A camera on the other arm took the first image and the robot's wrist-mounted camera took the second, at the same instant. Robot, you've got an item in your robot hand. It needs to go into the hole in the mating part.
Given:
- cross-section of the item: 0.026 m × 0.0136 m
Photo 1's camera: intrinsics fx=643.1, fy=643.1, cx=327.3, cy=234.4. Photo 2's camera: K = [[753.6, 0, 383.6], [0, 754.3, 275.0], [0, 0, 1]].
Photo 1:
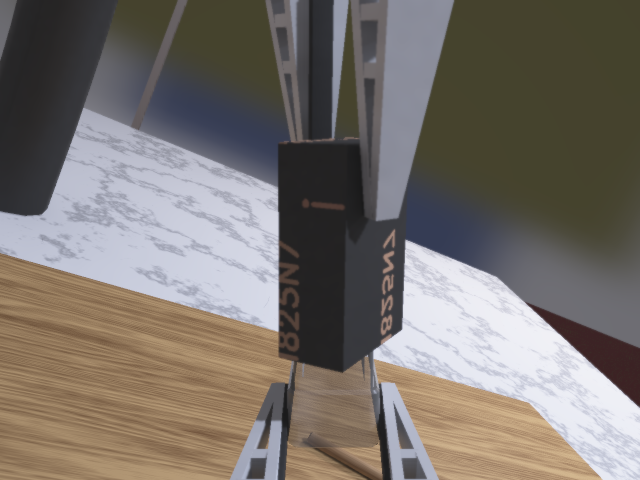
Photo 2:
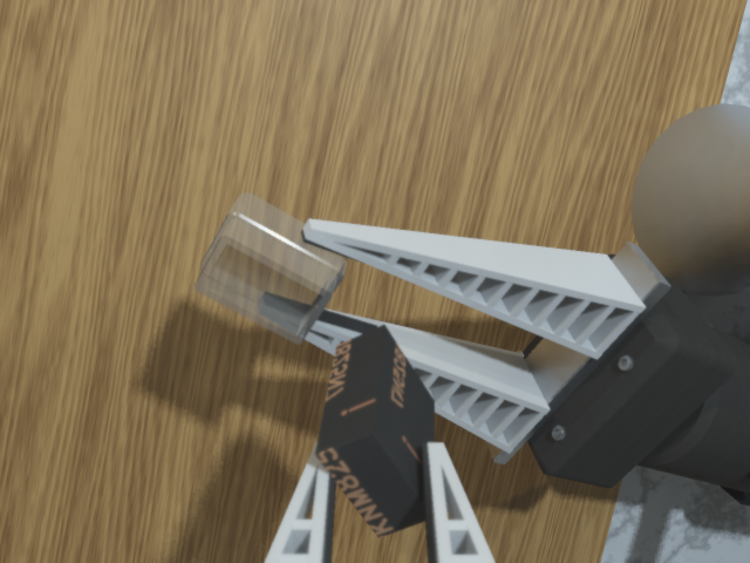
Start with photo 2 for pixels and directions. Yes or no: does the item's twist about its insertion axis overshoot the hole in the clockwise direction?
Yes
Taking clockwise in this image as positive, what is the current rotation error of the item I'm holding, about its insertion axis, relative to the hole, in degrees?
+30°
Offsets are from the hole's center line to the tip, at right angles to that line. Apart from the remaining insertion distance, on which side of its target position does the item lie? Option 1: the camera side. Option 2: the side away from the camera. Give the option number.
2
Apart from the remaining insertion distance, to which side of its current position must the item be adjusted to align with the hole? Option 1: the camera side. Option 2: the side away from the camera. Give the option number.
1
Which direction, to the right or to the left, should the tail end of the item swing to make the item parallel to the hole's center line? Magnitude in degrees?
left, 1°
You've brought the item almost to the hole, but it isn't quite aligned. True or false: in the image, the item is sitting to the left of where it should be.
False
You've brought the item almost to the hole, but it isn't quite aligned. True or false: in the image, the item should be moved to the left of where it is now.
True
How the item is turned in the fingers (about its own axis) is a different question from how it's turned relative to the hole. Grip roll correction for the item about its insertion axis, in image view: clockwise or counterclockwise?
clockwise
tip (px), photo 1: [344, 343]
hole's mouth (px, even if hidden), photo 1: [333, 328]
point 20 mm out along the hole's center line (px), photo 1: [333, 251]
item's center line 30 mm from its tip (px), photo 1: [347, 192]
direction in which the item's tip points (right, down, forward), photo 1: [-0.01, 0.98, 0.19]
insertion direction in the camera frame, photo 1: [0.00, 0.98, 0.18]
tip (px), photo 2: [386, 373]
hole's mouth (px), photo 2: [262, 291]
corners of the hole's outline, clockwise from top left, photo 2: [226, 243], [322, 296], [296, 336], [202, 287]
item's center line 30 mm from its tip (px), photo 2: [378, 455]
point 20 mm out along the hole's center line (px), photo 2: [243, 335]
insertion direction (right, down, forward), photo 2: [0.08, -0.48, 0.87]
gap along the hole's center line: 9 mm
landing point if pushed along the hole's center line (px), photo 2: [389, 352]
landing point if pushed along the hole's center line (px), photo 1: [344, 386]
